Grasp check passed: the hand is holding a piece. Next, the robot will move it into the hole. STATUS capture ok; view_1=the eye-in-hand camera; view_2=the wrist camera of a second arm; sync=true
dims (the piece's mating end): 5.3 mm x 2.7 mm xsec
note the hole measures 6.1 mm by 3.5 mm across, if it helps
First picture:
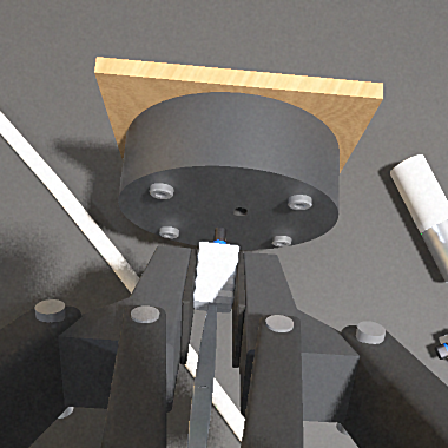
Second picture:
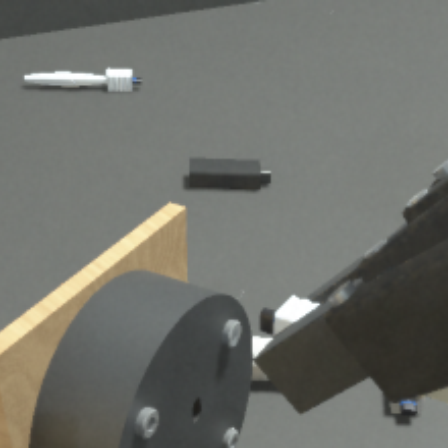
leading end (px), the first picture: [220, 231]
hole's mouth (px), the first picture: [240, 211]
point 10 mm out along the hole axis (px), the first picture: [238, 243]
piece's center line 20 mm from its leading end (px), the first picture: [211, 317]
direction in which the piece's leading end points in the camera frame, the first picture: [0.10, -0.96, 0.26]
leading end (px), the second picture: [262, 319]
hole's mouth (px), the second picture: [196, 409]
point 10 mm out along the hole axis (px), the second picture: [234, 422]
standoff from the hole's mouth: 19 mm
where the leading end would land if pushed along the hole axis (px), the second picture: [180, 293]
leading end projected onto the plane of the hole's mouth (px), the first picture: [226, 154]
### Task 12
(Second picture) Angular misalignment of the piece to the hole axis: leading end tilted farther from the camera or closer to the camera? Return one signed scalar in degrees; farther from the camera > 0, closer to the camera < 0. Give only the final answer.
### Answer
2
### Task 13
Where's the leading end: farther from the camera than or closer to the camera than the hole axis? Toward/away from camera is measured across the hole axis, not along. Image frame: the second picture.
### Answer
closer
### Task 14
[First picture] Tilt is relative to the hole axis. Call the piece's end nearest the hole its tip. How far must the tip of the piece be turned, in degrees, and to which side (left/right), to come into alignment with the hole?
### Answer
2 degrees, left
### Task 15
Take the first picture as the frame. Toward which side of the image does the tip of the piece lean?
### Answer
Right
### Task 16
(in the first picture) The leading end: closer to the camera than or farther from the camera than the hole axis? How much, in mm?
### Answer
35 mm closer
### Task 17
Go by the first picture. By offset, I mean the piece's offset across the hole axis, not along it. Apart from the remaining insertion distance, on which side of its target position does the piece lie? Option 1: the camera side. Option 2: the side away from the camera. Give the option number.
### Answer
1
